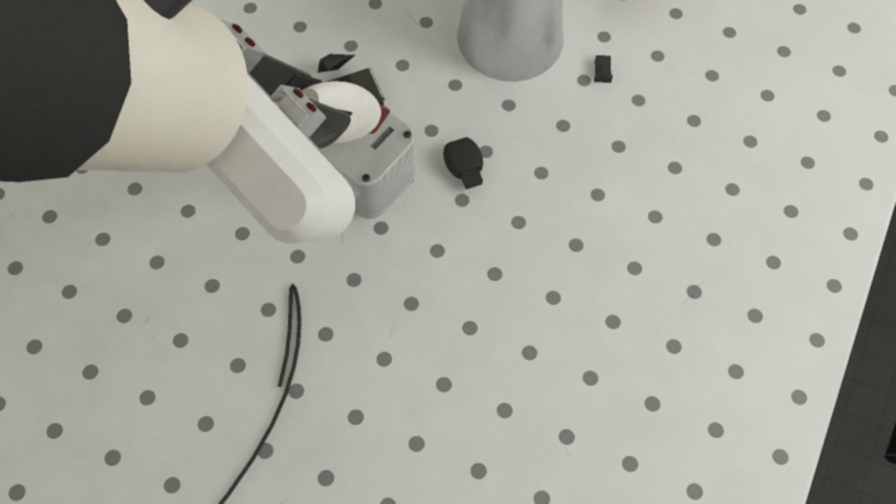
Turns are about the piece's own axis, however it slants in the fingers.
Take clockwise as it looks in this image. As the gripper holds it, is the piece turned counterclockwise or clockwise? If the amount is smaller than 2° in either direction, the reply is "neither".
counterclockwise
